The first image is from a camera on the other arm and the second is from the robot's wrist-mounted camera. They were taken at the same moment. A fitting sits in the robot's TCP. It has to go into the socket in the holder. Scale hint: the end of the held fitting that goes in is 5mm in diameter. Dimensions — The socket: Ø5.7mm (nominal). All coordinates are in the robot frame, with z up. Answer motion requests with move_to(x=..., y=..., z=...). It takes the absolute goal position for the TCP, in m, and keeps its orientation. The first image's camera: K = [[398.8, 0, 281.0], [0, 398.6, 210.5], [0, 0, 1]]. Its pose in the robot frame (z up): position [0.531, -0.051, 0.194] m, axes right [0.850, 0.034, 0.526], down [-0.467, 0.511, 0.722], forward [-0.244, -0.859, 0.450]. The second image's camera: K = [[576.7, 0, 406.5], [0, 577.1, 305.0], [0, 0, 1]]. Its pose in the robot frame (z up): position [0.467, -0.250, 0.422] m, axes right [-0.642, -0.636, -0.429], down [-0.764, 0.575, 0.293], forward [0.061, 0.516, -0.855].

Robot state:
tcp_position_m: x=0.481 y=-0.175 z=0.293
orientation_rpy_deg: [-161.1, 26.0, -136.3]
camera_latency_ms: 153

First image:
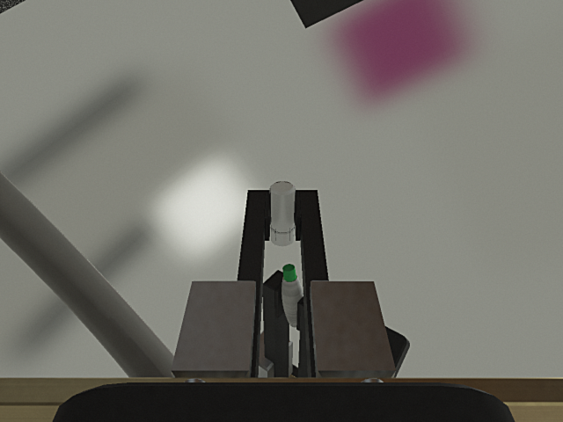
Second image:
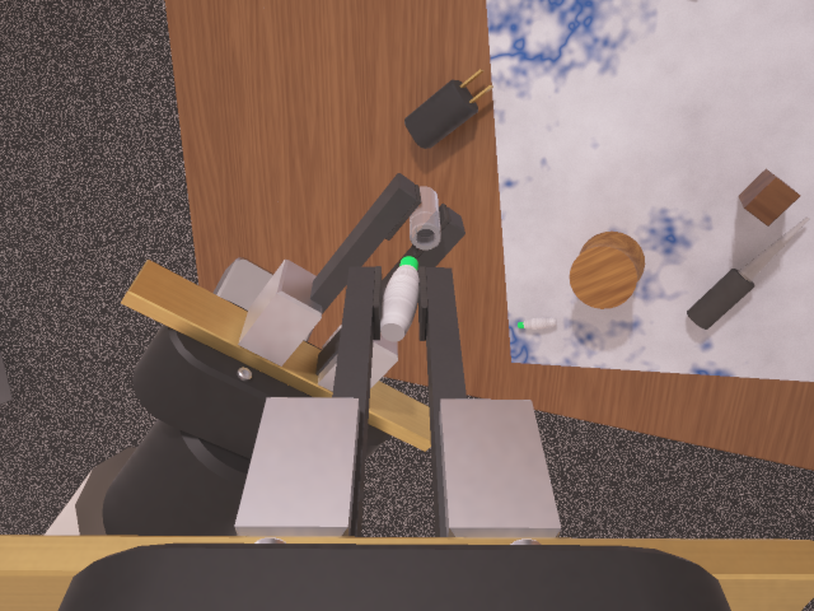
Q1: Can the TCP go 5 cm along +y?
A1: move_to(x=0.481, y=-0.125, z=0.293)
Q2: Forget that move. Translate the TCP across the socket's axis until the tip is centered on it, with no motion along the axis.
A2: move_to(x=0.479, y=-0.180, z=0.292)
